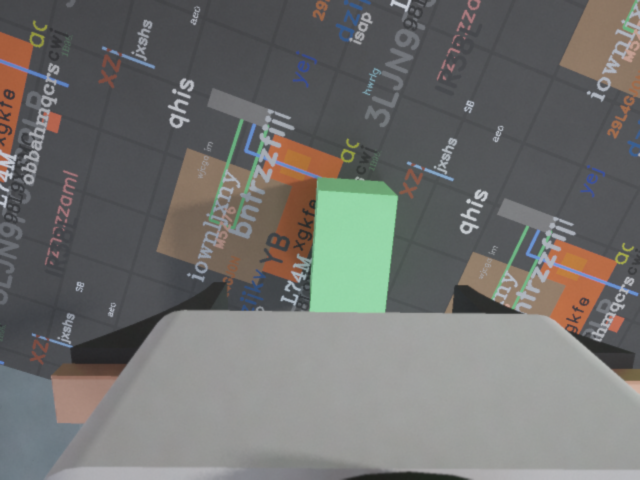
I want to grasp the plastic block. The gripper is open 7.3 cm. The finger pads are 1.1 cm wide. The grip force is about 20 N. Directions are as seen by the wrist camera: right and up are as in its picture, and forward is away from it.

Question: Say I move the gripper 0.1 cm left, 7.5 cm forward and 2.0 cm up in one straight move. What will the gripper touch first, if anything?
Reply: Nothing
